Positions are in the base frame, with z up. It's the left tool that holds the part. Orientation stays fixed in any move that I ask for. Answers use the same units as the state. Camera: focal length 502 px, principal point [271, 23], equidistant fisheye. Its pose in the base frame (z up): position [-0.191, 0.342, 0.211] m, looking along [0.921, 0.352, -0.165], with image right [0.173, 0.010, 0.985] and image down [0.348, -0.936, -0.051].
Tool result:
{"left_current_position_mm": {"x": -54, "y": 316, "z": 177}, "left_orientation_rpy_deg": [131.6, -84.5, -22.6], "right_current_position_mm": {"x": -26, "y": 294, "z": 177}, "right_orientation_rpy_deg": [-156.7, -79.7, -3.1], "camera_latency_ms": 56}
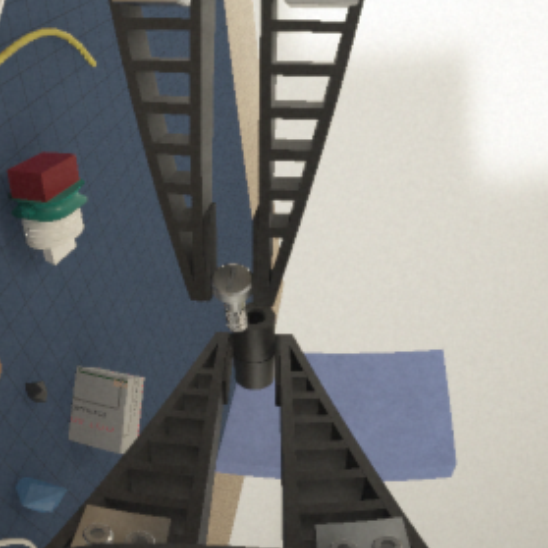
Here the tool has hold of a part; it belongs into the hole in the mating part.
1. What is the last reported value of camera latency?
56 ms
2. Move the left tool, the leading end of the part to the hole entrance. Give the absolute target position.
{"x": -46, "y": 317, "z": 180}
